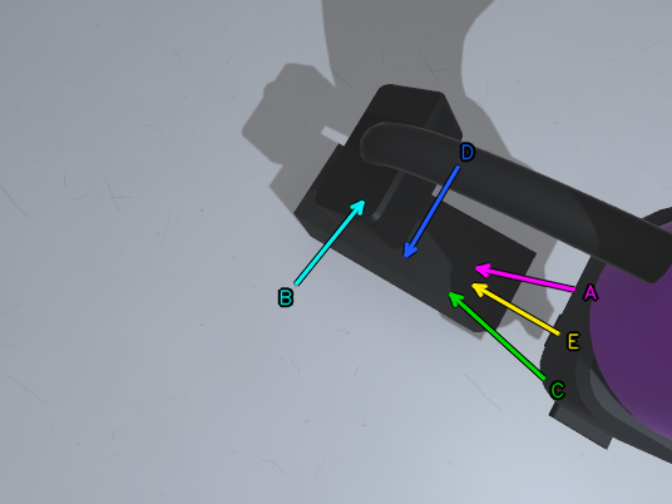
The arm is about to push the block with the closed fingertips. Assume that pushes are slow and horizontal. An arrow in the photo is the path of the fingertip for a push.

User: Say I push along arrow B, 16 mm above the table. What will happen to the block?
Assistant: It slides, and turns clockwise by about 35° (seen from above).
